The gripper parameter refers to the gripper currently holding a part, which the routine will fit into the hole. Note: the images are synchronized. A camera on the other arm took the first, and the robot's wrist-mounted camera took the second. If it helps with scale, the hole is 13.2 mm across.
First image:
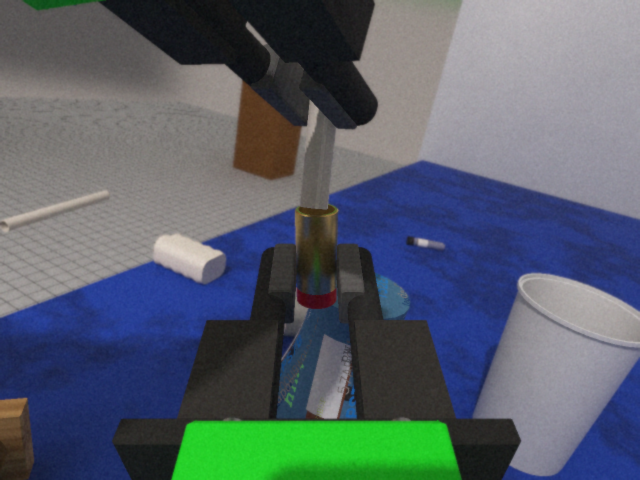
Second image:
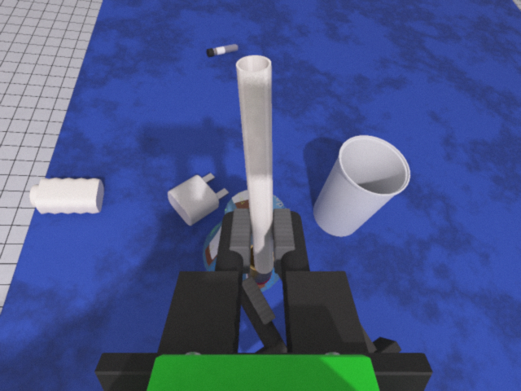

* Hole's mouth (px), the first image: [316, 209]
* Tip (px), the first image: [313, 207]
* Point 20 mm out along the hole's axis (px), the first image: [316, 153]
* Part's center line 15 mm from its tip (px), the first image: [318, 163]
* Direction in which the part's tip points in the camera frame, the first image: [-0.10, 0.98, 0.15]
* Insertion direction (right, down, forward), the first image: [0.00, 0.92, 0.39]
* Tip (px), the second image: [264, 265]
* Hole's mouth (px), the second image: [259, 256]
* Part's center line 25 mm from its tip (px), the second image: [262, 238]
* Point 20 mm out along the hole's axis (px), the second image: [260, 244]
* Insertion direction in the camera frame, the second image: [0.00, 0.44, 0.90]
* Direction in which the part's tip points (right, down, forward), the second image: [0.04, 0.66, 0.75]
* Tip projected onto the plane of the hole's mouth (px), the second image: [263, 266]
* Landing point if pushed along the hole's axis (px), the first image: [313, 214]
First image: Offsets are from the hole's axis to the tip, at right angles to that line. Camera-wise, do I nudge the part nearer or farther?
farther
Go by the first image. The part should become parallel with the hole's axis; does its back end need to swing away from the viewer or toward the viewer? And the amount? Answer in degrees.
14 degrees toward
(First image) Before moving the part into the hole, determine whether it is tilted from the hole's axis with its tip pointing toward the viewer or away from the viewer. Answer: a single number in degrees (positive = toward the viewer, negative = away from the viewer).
14
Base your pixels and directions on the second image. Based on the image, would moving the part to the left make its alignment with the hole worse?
No
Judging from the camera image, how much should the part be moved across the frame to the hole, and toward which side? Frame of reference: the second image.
2 mm toward the left
